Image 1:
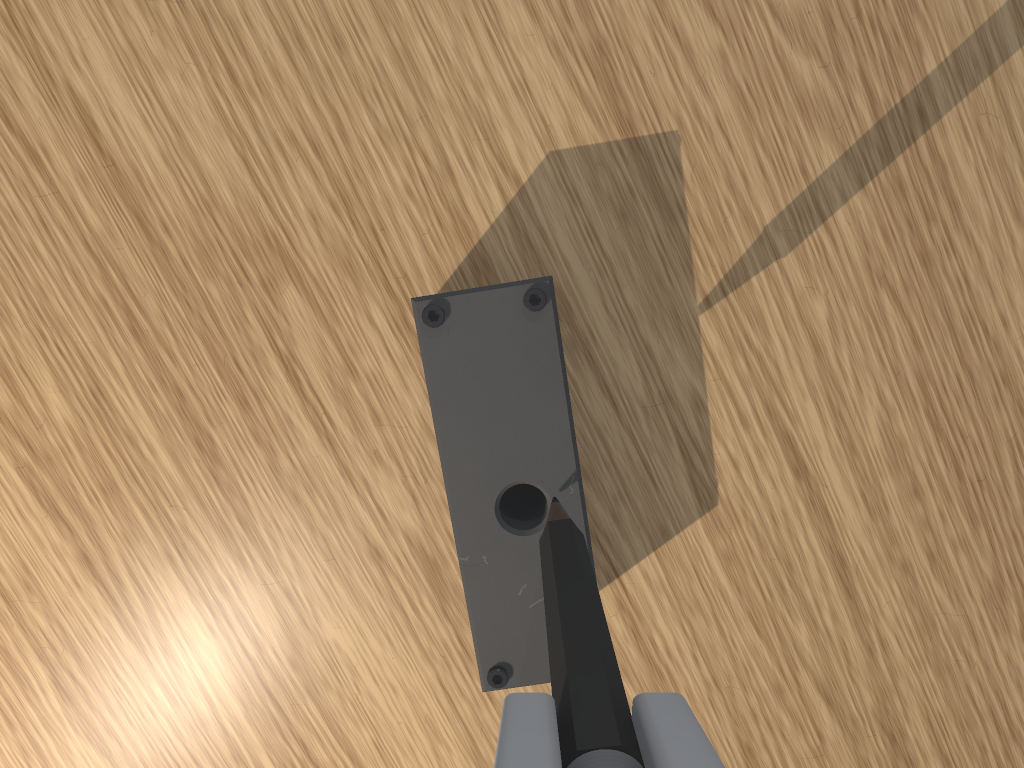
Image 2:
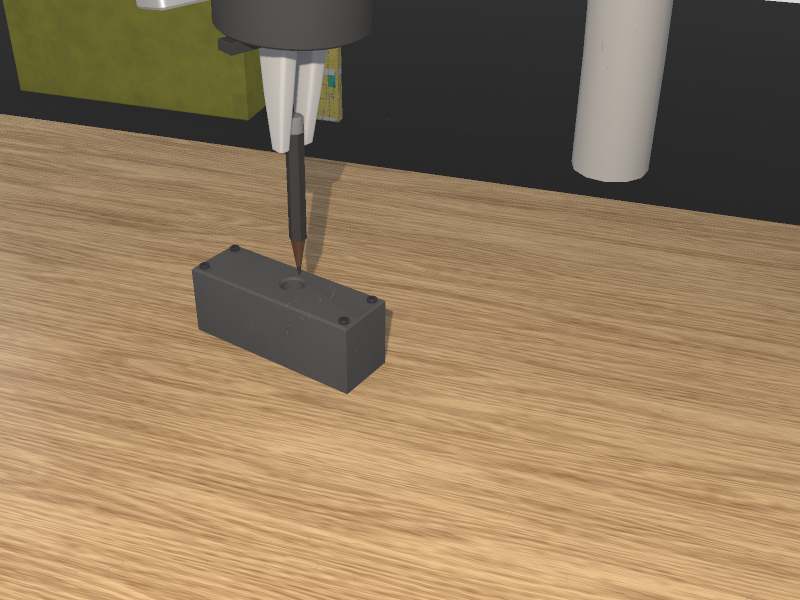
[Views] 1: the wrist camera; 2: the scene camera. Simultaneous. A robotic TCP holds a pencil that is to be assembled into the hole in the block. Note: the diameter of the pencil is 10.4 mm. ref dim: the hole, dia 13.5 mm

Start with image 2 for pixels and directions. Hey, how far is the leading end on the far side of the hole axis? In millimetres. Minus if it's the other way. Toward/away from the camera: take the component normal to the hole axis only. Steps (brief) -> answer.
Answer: Image 2: leading end at (299, 273), hole at (292, 284)
Image 1: leading end at (554, 498), hole at (523, 508)
Let g be the gap along the axis, d the offset away from image 2's camera, and s the offset to the right in image 2
s ≈ 4.1 mm
In image 2 it looks 5.7 mm out along the axis: 0.86 g + 0.51 d = 5.7
In image 1 it looks -2.3 mm out along the axis: 0.36 g - 0.68 d + 0.64 s = -2.3
Solving: g = 1.8 mm, d = 8.2 mm
Final answer: 8.2
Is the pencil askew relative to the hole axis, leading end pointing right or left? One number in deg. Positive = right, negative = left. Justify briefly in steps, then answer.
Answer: Leading end at (299, 273)
50 mm back along its center line: (296, 198)
If it were straight, that would be at (295, 197)
The difference has a component of 1.1 px right
At about 1.79 px/mm, that's 1.1 / 1.79 = 0.6 mm
Its tail end leans asin(0.6 / 50) = 1° that way, so its leading end points left
Final answer: -1
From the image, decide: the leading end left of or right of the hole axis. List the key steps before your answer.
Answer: Leading end at (299, 273), hole at (292, 284)
Gap along the axis ≈ 1.8 mm
Pushed straight in, it lands at (299, 276)
Its miss has a component of 7.0 px right
Scale that way ≈ 1.71 px/mm
Offset = 7.0 / 1.71 = 4.1 mm
Final answer: right
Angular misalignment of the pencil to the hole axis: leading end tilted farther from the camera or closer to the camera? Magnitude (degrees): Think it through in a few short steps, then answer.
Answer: If it were straight, the pencil would be seen about 60° from end-on
It's seen about 58° from end-on
Its tail end leans 60 - 58 = 2° closer to the camera, so its leading end points farther from the camera
Final answer: 2° farther
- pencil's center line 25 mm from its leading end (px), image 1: (561, 539)
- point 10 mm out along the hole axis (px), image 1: (524, 522)
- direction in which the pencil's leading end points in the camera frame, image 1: [0.01, -0.17, 0.98]
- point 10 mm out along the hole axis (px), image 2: (291, 269)
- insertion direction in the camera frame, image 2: [-0.01, 0.85, 0.53]
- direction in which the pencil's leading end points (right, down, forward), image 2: [-0.03, 0.84, 0.55]
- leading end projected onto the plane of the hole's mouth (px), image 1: (554, 496)
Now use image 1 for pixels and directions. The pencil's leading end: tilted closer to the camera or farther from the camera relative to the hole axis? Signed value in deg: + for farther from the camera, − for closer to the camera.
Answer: -1
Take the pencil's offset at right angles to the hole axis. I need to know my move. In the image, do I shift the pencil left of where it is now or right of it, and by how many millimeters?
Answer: Left of it, 8.8 mm
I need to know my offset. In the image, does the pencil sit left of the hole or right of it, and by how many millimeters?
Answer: Right of it, 8.8 mm
